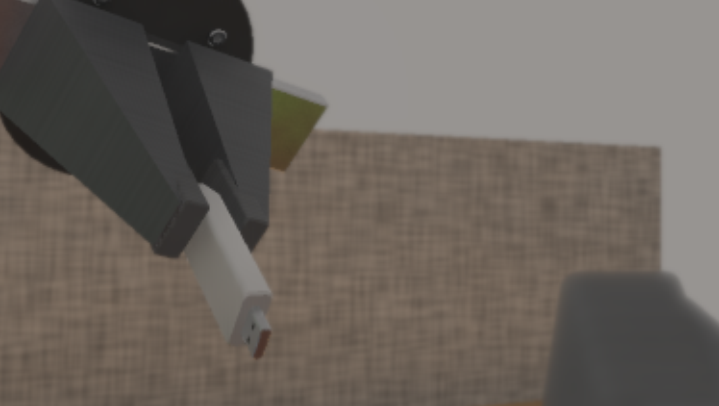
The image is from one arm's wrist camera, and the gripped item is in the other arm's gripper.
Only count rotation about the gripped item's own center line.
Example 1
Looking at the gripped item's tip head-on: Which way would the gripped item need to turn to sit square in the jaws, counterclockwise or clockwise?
clockwise
